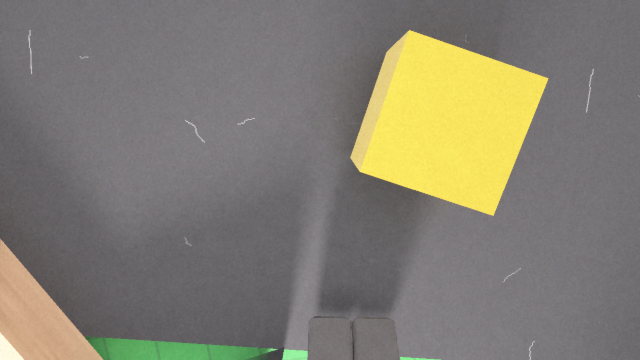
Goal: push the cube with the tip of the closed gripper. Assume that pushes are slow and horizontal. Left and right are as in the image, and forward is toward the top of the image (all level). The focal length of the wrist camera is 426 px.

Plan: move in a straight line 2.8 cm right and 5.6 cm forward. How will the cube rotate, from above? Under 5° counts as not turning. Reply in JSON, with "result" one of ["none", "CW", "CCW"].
{"result": "CCW"}

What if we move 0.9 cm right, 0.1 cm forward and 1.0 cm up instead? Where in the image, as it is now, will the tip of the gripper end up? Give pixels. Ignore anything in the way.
(384, 346)

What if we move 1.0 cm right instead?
(382, 332)
